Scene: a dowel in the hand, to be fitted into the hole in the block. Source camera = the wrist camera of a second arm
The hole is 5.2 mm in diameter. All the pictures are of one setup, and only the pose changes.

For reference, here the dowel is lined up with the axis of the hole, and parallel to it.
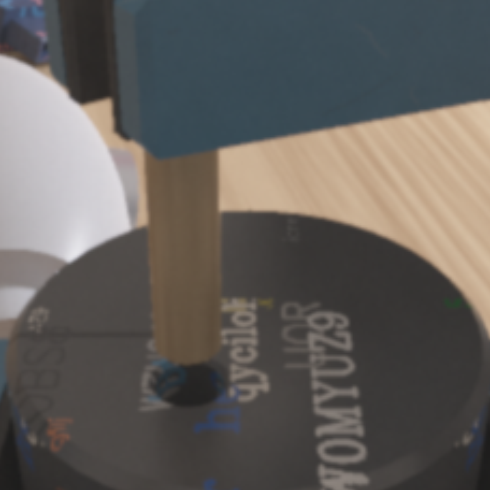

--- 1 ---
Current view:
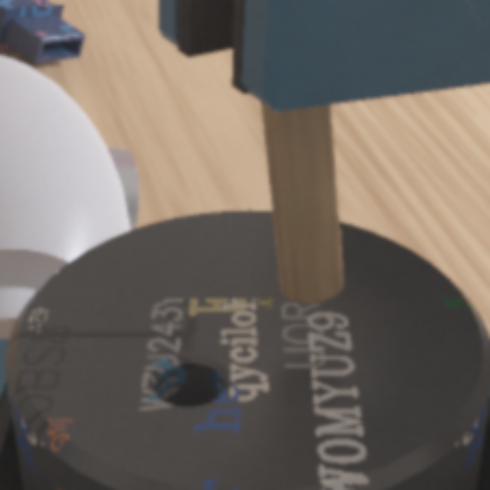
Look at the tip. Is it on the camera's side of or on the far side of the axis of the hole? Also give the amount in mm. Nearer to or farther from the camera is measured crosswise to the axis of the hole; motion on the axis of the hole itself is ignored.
Far side, 6 mm

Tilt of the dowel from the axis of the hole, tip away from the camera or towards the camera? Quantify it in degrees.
Towards, 1°

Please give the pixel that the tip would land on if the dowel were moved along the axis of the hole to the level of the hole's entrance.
(310,333)

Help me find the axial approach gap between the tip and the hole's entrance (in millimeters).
4 mm

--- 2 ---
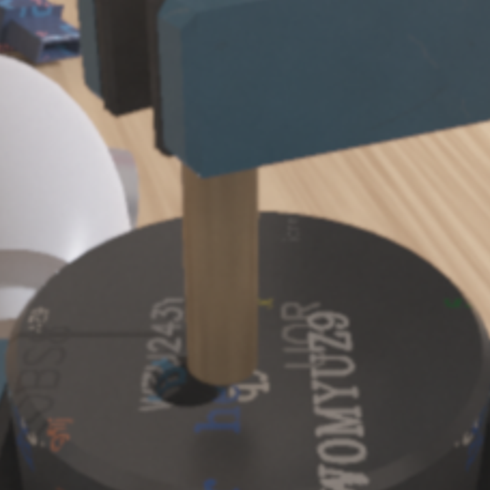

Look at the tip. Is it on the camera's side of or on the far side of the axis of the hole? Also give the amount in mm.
Camera's side, 3 mm

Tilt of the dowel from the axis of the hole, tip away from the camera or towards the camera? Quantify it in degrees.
0°

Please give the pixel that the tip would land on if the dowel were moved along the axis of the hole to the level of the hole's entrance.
(223,404)

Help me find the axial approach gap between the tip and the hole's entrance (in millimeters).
3 mm

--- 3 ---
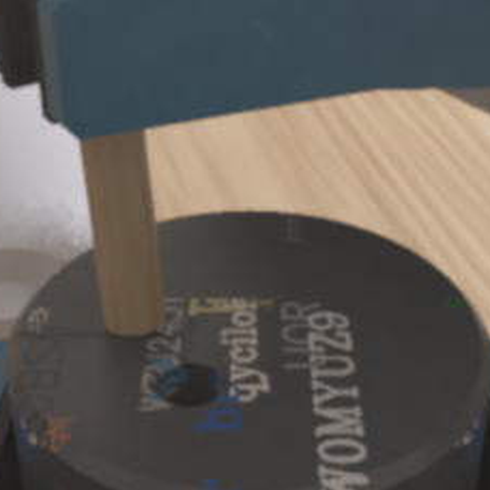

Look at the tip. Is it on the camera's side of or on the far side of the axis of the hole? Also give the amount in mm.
Far side, 7 mm

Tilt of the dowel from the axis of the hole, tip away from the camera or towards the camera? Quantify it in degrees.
Towards, 5°

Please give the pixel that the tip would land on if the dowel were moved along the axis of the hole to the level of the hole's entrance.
(136,328)

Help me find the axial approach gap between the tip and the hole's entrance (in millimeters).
0 mm

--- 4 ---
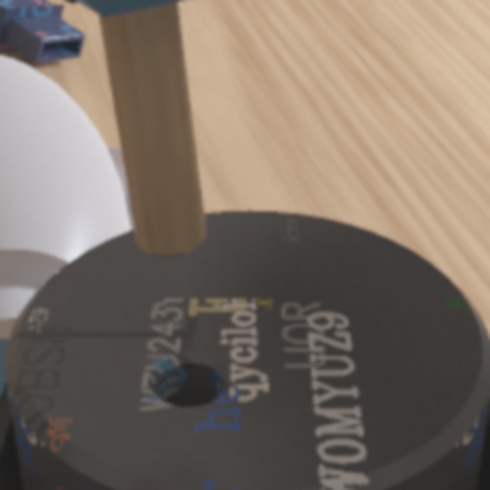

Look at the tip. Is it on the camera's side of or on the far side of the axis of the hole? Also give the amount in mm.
Far side, 1 mm

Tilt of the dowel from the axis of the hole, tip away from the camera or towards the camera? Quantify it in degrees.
Away, 2°

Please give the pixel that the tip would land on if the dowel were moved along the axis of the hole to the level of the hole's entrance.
(178,374)

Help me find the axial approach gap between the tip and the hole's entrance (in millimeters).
12 mm

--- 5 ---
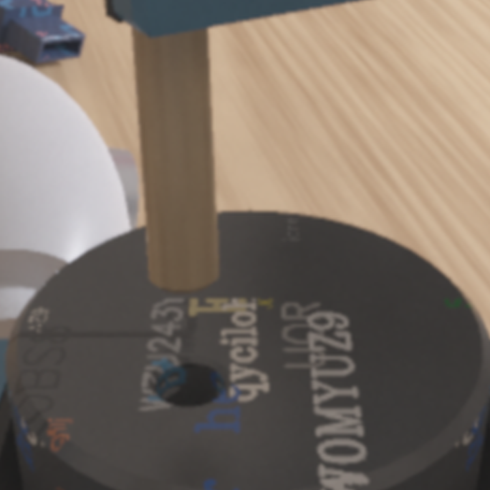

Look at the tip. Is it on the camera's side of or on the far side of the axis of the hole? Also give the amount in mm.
0 mm

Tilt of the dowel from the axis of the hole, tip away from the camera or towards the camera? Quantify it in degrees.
Towards, 8°

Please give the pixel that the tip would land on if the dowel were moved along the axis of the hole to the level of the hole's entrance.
(188,380)

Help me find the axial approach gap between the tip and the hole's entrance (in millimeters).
9 mm

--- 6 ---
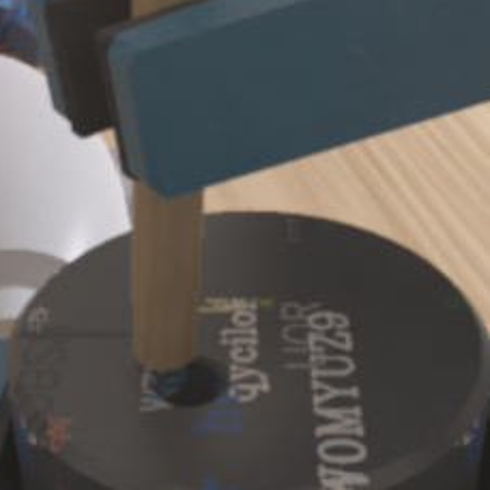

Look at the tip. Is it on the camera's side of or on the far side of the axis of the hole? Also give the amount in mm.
Far side, 3 mm

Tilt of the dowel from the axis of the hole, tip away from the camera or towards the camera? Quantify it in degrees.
Away, 6°

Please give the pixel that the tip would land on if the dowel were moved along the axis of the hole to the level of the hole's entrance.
(165,356)

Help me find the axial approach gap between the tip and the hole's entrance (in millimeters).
0 mm

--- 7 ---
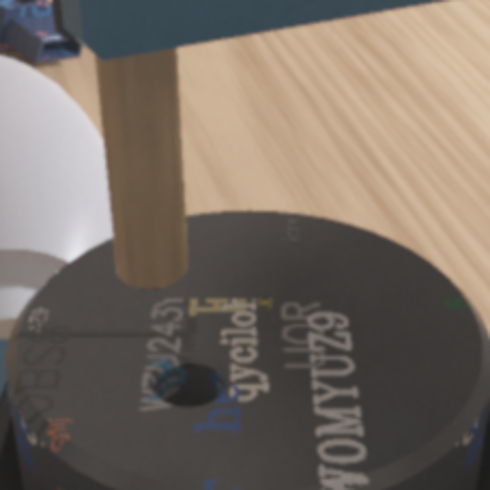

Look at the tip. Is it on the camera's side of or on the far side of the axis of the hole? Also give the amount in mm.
Camera's side, 1 mm

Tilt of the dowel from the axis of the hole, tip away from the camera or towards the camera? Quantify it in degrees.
Away, 4°

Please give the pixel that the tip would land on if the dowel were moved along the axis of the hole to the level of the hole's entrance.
(159,394)

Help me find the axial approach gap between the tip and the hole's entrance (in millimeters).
11 mm
